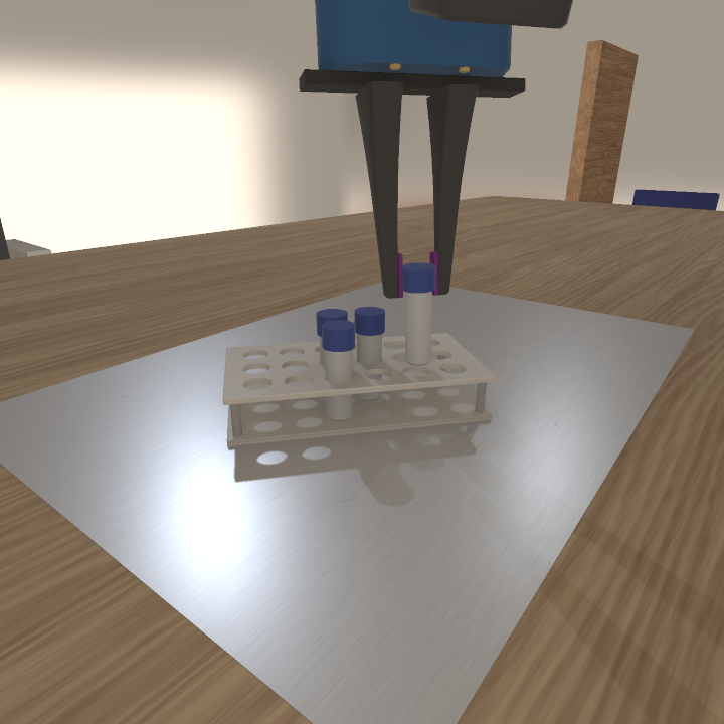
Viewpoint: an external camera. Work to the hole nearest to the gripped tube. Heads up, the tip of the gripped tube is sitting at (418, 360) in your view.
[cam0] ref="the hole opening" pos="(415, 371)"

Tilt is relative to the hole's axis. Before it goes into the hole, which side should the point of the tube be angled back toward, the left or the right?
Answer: It should be angled back toward the left.

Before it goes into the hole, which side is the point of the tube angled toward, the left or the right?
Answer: It's angled toward the right.

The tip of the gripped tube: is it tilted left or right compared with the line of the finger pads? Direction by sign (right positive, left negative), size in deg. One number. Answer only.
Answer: 3

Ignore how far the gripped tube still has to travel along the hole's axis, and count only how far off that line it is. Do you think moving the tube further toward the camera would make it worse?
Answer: No

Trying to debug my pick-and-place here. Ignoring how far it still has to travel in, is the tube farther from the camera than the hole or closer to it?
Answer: Farther

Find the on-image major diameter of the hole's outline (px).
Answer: 28 px

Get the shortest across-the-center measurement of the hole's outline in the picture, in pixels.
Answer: 11 px

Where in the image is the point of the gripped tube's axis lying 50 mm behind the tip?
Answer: (418, 274)

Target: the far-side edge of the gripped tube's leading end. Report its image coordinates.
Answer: (418, 356)

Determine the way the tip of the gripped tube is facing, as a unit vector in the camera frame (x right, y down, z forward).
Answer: [0.04, 0.92, 0.39]

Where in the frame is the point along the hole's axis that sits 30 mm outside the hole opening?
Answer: (418, 320)

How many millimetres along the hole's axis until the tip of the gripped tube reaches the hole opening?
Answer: 5 mm

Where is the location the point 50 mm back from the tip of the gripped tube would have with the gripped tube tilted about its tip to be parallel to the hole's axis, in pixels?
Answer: (422, 273)

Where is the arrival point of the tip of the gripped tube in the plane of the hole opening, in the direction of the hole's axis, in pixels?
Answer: (418, 369)
